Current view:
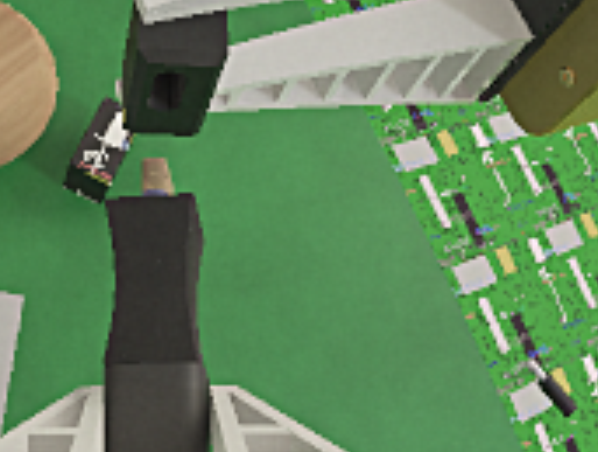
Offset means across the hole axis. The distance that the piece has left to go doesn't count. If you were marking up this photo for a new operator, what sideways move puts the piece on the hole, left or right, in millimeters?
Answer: Right, 2 mm
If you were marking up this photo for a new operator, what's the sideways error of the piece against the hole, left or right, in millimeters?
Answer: Left, 2 mm
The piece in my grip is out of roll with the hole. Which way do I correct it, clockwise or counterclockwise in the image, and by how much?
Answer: Clockwise, by 14.4°.
